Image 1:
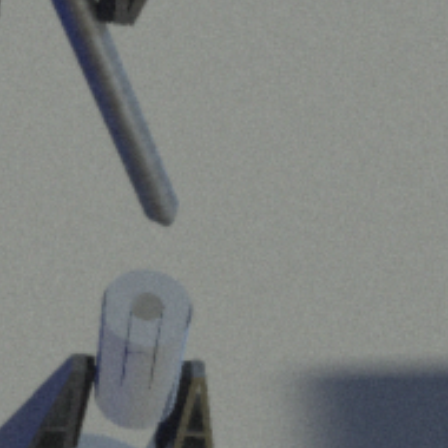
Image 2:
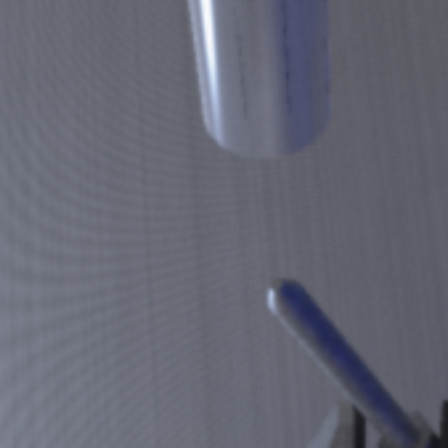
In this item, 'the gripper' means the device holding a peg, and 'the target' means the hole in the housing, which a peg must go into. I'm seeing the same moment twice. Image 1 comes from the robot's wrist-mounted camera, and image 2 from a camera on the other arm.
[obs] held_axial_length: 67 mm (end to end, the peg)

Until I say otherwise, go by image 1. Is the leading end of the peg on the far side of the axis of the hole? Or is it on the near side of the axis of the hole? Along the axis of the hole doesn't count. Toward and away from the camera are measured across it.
near side
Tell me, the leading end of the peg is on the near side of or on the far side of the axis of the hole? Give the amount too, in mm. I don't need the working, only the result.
near side, 6 mm
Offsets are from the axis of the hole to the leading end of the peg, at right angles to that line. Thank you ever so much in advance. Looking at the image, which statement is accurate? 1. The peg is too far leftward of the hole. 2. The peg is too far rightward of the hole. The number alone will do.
2
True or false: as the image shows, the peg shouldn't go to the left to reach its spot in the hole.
False
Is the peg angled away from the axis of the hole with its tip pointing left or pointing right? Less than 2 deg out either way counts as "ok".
right
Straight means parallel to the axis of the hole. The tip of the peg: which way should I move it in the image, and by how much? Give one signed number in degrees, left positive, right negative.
22°
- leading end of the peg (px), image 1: (167, 221)
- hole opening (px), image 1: (147, 306)
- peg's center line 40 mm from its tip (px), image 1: (92, 44)
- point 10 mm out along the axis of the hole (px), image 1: (151, 275)
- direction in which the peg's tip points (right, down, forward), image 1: [0.30, 0.77, 0.57]
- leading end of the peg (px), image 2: (275, 284)
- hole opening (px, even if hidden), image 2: (267, 110)
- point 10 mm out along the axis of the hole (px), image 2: (271, 158)
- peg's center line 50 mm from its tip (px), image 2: (387, 417)
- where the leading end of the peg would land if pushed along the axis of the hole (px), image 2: (264, 141)
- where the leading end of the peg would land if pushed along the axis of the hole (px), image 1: (150, 332)
